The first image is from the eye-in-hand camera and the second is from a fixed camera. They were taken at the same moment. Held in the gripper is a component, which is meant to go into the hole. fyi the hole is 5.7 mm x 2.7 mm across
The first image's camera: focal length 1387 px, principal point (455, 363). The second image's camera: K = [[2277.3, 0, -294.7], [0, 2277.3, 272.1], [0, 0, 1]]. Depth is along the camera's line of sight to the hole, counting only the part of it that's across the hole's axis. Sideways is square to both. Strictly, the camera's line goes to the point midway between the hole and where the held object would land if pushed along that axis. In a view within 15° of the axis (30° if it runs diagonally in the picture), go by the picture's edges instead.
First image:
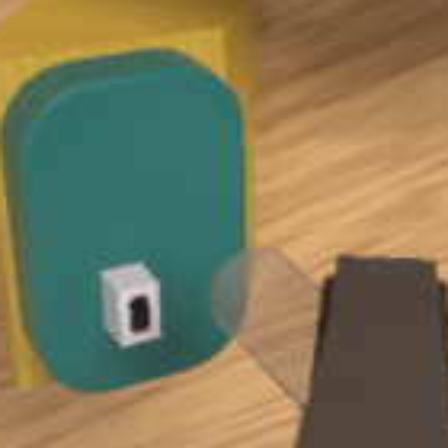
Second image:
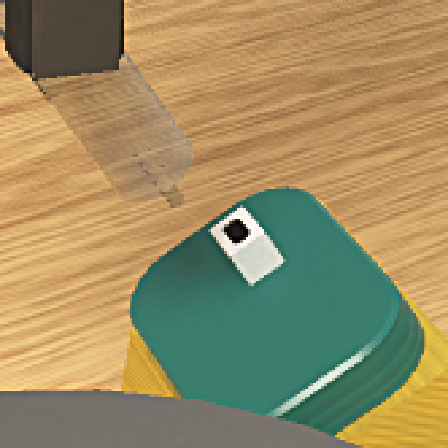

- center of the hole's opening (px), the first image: (139, 314)
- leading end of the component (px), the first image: (234, 272)
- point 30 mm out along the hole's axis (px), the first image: (234, 421)
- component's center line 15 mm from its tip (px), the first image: (290, 326)
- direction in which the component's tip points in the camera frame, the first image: [-0.56, -0.48, 0.68]
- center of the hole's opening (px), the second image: (236, 231)
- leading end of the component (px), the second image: (174, 197)
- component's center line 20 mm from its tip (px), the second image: (99, 93)
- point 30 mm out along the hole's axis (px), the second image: (133, 85)
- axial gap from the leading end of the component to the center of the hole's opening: 21.0 mm
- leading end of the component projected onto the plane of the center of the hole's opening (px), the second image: (248, 299)
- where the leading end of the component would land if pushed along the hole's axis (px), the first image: (165, 206)
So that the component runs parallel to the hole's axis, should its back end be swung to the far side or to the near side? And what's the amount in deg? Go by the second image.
0°
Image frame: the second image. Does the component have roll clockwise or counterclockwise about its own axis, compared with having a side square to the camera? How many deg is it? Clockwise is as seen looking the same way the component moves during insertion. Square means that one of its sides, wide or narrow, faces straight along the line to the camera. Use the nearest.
Unclear from this view: probably between 13° clockwise and 19° counterclockwise. I'd look again from closer, or from another side.
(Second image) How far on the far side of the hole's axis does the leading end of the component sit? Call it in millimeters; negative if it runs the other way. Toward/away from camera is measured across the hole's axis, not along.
-16.1
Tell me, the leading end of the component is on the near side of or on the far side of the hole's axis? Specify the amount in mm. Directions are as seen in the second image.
near side, 16.1 mm
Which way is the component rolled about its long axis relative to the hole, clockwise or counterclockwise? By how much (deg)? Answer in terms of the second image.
clockwise, 3°
